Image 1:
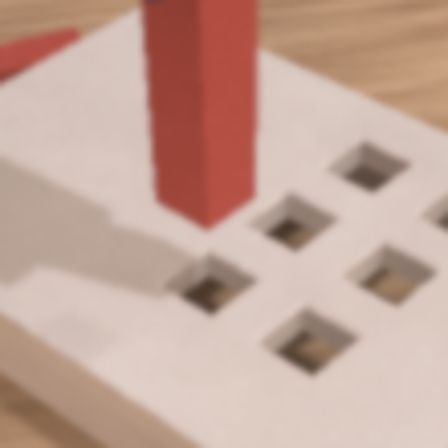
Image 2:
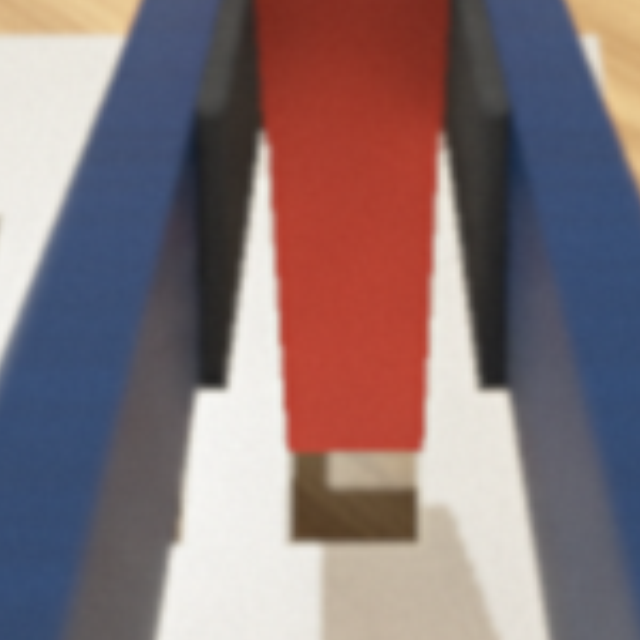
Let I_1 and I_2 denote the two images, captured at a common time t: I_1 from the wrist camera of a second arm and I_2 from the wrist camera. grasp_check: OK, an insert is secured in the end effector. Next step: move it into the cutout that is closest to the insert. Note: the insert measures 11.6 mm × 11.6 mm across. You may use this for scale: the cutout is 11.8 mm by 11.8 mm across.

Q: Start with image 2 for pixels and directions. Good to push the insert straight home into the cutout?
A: Yes. It's lined up and straight, so guide it straight in.
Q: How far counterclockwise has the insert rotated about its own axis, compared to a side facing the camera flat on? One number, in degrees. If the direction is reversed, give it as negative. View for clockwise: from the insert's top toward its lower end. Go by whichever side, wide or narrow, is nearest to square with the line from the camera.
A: 0
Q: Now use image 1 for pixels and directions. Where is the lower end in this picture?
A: (206, 201)
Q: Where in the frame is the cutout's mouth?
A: (209, 281)
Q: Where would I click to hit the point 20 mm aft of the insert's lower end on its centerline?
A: (202, 91)
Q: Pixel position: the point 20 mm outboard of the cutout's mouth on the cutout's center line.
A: (205, 183)
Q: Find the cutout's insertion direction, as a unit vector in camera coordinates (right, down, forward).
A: [0.03, 0.67, 0.75]
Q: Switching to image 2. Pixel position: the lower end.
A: (355, 387)
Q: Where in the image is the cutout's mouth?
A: (355, 476)
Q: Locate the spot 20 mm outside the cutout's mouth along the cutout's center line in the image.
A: (355, 365)
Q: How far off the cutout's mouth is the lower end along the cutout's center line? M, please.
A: 0.0165 m
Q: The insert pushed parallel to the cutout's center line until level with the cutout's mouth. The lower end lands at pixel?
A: (354, 477)
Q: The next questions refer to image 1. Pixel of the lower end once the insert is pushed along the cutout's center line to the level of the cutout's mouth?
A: (209, 280)
